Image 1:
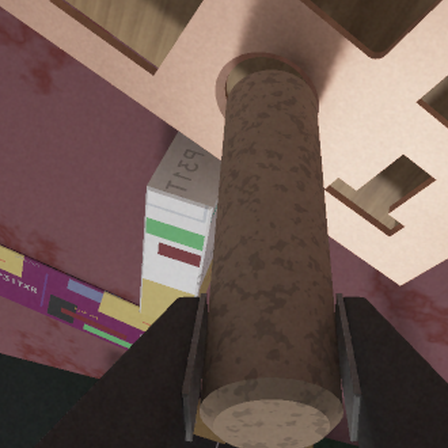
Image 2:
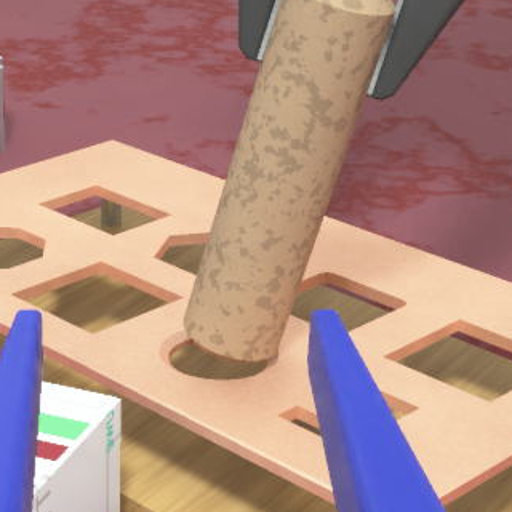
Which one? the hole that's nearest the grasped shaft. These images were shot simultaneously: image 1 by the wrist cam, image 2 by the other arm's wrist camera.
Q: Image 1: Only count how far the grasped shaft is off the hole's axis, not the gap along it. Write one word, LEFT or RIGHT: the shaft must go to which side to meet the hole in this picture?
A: LEFT

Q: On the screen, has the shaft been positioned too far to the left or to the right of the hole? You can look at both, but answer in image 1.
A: It has been positioned too far to the right.

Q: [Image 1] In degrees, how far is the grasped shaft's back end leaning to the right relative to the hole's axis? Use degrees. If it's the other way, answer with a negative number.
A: 13

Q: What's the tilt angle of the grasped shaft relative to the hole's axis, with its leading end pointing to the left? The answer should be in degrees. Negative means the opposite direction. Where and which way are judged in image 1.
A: 13

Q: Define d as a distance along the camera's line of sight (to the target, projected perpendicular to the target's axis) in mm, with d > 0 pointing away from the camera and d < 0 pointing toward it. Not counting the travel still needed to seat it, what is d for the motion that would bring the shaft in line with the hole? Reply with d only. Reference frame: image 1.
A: 1
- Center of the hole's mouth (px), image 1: (266,101)
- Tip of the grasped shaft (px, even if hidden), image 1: (271,104)
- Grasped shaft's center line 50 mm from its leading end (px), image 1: (271,329)
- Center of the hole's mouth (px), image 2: (218,351)
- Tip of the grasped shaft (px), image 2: (228,341)
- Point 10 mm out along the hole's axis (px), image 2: (220,298)
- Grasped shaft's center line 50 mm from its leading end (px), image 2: (317,66)
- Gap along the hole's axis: 2 mm
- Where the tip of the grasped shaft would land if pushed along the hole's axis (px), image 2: (227,351)
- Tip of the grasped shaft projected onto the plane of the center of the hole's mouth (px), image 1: (273,99)
